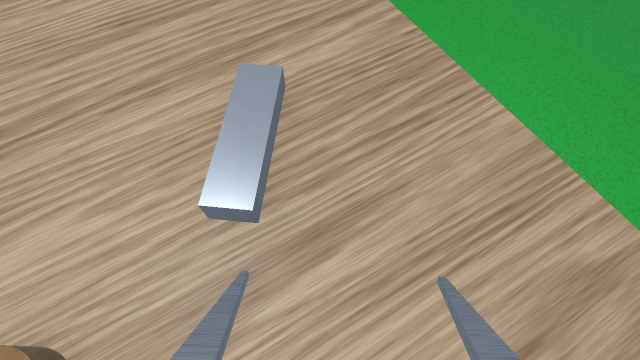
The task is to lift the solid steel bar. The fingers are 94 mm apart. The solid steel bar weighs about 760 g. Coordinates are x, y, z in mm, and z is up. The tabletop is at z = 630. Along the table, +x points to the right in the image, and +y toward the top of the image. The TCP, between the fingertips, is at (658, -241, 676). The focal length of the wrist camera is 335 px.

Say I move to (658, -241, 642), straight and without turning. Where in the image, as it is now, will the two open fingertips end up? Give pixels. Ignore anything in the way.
(259, 286) and (419, 291)

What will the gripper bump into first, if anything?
Nothing
